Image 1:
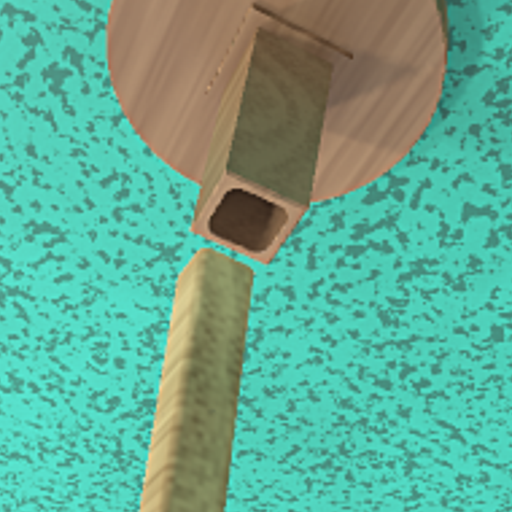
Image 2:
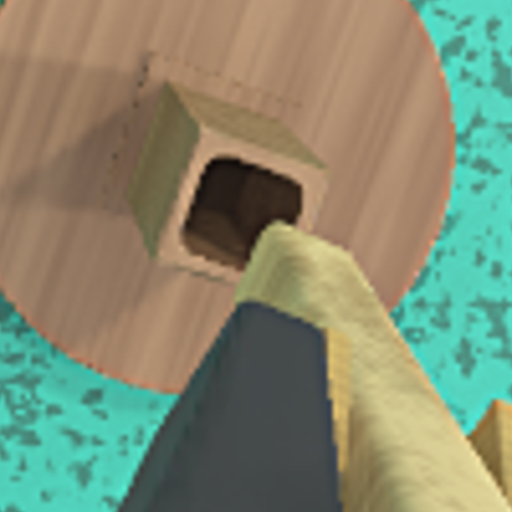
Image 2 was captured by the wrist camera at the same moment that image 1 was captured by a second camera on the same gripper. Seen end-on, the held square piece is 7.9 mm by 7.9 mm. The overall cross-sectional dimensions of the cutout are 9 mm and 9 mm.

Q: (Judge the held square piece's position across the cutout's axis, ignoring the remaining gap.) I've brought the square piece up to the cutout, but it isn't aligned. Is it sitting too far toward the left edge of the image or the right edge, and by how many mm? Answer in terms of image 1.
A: The left edge, 2.6 mm
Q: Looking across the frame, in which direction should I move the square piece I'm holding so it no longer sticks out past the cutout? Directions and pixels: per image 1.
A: To the right.
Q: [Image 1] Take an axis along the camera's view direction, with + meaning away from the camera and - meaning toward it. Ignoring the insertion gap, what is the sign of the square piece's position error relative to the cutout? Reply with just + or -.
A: -
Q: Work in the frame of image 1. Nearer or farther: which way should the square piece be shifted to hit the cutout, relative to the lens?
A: Farther
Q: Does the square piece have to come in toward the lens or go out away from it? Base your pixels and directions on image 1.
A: out
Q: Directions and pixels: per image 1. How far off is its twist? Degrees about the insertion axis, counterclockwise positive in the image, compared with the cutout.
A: -5
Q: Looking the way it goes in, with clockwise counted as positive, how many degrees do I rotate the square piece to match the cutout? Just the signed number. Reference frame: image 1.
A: -5
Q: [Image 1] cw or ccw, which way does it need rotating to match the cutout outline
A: ccw
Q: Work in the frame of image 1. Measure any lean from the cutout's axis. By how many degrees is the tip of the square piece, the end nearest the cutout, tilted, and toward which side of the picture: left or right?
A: 3° to the left
